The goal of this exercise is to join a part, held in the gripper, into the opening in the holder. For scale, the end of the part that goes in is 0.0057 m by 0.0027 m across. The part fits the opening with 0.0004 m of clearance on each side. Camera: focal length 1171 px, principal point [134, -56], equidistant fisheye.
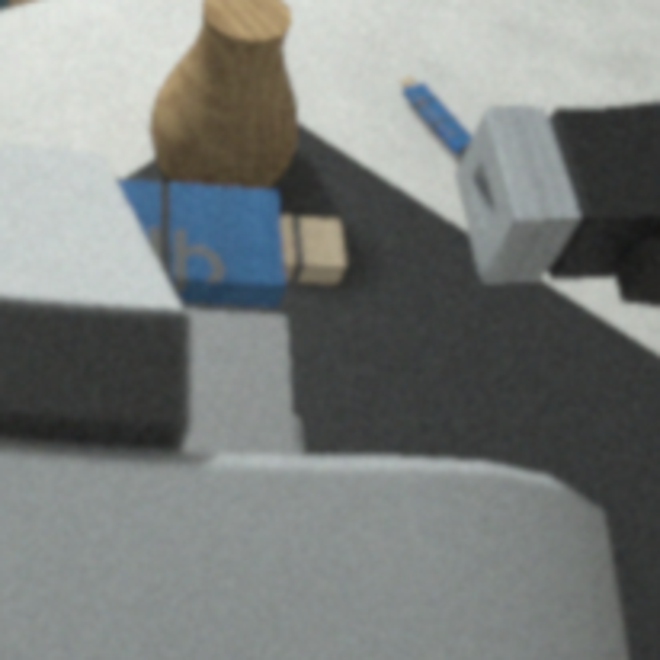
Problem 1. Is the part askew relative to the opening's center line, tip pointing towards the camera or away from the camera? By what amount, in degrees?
towards, 1°
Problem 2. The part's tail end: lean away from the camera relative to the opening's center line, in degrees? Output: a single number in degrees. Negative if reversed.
1
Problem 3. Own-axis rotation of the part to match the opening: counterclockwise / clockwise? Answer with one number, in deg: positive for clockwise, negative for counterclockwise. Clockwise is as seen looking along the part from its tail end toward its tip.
4
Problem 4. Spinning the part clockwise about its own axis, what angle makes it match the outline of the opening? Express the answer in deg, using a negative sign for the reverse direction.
4
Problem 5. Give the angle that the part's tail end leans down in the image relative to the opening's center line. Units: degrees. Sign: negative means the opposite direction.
-3
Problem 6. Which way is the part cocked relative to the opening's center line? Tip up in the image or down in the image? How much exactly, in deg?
down, 3°
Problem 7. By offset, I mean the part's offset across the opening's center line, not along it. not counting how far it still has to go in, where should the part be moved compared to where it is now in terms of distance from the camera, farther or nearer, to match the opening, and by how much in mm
farther, 7.2 mm
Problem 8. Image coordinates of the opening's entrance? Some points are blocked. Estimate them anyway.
[483, 195]
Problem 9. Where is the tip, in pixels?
[339, 251]
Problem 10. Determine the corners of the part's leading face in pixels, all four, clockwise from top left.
[339, 219], [345, 266], [338, 283], [333, 237]
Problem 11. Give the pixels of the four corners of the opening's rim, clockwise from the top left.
[481, 160], [495, 209], [484, 229], [471, 180]
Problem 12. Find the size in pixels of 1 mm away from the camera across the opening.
3.6
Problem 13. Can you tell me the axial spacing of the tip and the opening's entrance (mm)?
17.9 mm
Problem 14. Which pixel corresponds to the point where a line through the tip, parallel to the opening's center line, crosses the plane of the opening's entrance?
[509, 249]
